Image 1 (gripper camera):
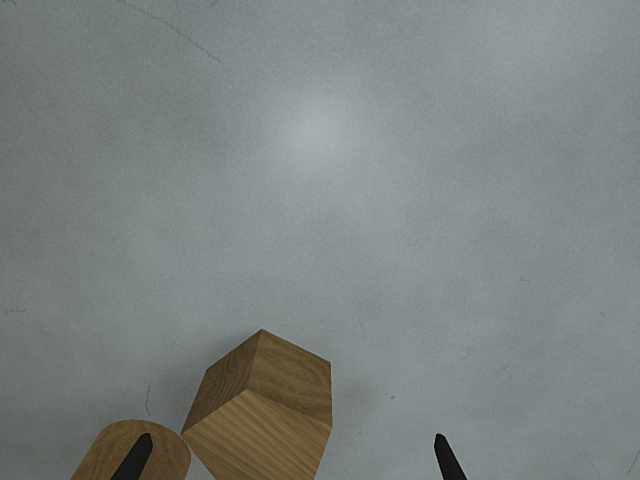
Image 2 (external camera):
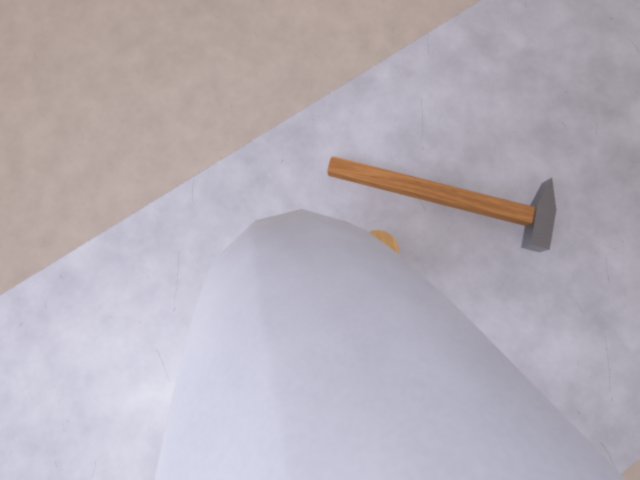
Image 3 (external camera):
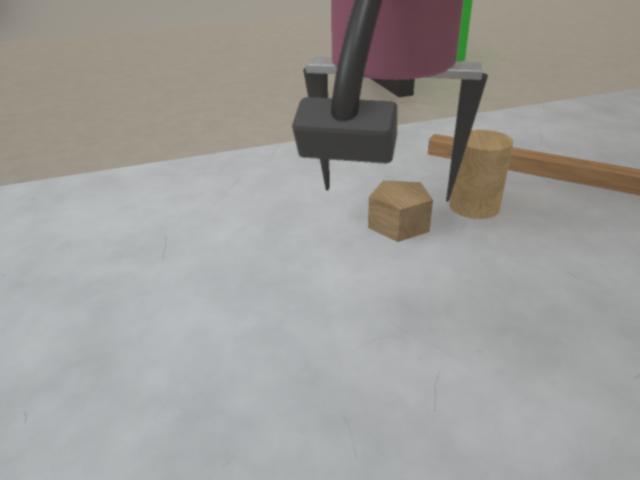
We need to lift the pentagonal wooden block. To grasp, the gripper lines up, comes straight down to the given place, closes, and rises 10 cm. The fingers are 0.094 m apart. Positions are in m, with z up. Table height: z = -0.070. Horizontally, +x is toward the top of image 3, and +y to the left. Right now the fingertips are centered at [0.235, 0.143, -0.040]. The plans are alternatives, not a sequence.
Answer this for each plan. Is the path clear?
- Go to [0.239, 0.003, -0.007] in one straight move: No
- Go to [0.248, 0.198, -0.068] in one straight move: No
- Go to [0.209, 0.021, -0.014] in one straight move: Yes
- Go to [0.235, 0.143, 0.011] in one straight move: Yes
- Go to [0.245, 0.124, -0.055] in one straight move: Yes
